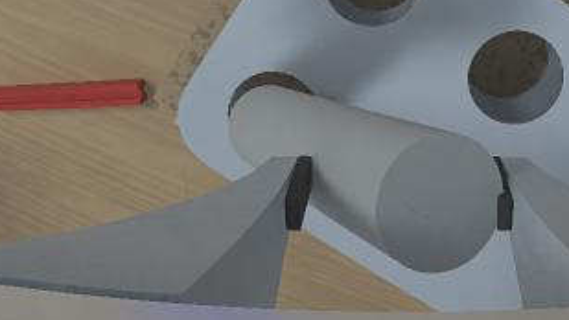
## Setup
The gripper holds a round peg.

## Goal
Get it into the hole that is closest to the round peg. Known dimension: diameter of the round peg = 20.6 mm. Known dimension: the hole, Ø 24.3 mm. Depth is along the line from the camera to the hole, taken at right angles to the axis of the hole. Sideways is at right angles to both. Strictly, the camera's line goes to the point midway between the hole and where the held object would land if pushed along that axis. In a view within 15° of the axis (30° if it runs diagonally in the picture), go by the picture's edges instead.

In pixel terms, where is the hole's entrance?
[274, 117]

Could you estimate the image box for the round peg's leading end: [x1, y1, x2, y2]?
[228, 85, 308, 167]

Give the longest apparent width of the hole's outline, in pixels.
95 px

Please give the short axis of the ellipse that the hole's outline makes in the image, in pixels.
88 px

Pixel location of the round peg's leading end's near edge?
[284, 88]

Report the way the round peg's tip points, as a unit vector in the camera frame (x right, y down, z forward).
[-0.44, 0.00, 0.90]

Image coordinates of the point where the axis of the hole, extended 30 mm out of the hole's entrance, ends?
[250, 159]

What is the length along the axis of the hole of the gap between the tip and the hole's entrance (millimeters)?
8 mm

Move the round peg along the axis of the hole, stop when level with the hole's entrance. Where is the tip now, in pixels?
[274, 117]

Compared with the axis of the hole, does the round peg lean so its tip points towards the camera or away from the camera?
Away

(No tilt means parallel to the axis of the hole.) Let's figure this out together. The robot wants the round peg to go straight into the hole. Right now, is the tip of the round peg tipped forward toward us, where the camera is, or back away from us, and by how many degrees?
Back away from us, 23 degrees.

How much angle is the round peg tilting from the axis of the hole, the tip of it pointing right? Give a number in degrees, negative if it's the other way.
-18

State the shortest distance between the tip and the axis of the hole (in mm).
0 mm
